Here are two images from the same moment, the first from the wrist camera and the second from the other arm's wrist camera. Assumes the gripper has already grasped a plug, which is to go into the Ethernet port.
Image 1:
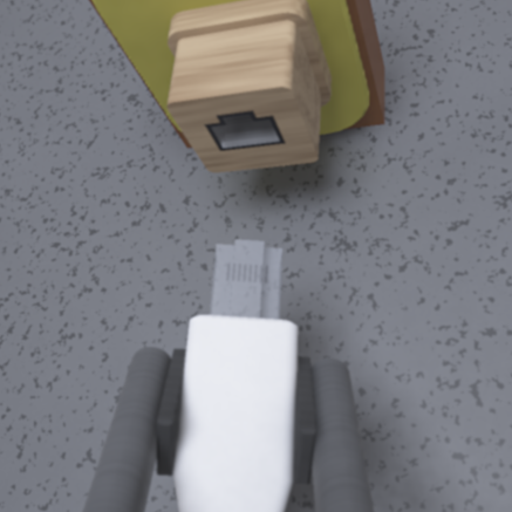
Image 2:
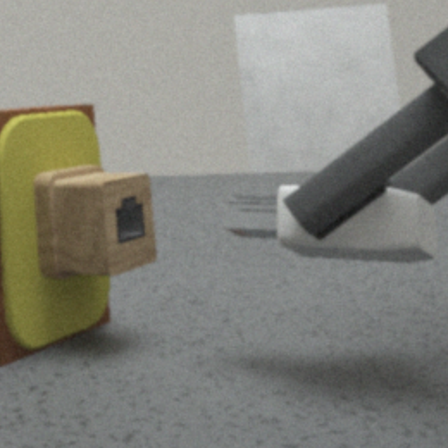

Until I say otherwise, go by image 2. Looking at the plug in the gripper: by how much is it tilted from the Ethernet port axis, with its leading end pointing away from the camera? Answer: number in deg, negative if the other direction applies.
-1
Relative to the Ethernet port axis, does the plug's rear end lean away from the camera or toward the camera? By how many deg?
away, 1 degree
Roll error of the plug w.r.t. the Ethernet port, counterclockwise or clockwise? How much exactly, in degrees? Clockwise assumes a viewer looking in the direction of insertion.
clockwise, 20 degrees
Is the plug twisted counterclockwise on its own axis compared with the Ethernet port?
no
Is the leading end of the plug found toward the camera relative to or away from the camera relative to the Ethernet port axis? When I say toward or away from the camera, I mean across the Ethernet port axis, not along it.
away
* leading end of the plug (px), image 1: (248, 253)
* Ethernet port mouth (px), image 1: (245, 134)
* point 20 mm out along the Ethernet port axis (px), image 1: (236, 221)
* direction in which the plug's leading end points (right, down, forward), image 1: [0.05, -0.90, 0.44]
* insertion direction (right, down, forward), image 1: [0.08, -0.90, 0.43]
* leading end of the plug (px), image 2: (232, 219)
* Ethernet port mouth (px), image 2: (130, 222)
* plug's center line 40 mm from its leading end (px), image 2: (398, 225)
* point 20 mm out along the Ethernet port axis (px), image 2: (197, 226)
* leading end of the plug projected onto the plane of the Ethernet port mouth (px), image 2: (137, 215)
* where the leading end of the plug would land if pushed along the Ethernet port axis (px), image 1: (261, 127)
